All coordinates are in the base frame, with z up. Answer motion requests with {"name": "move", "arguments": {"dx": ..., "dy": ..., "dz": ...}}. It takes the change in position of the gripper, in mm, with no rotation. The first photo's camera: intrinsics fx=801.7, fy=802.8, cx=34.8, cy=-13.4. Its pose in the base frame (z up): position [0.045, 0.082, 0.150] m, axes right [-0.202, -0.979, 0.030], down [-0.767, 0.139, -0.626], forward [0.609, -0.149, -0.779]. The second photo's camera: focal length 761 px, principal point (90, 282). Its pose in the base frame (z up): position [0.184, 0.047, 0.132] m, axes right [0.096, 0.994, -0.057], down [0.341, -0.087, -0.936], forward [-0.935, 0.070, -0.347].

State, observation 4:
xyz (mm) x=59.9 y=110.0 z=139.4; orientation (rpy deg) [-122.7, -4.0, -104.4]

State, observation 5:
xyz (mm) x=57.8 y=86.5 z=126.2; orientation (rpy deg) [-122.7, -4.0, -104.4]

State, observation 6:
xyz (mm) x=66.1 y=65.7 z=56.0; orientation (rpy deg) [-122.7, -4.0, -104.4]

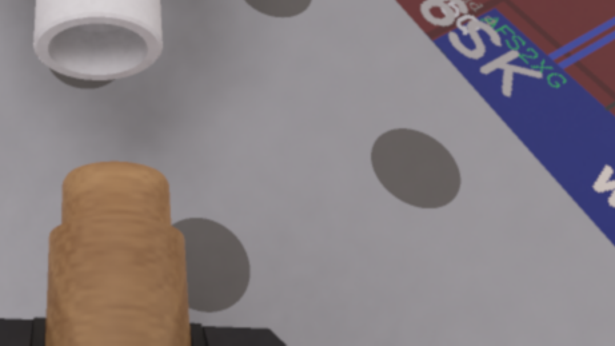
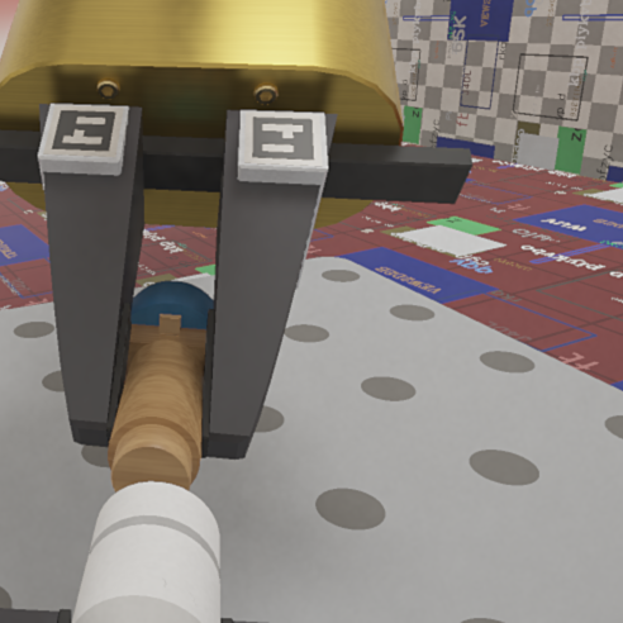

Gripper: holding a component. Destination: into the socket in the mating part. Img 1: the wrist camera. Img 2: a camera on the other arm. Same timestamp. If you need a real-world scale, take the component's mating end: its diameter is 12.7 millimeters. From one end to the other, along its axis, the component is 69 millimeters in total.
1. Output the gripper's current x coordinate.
66.1 mm
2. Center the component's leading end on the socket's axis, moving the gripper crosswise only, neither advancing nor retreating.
{"name": "move", "arguments": {"dx": 0.4, "dy": 2.3, "dz": 2.1}}
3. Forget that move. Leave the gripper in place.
{"name": "move", "arguments": {"dx": 0.0, "dy": 0.0, "dz": 0.0}}
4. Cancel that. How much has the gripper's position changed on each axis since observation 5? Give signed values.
x=8.3 y=-20.8 z=-70.2
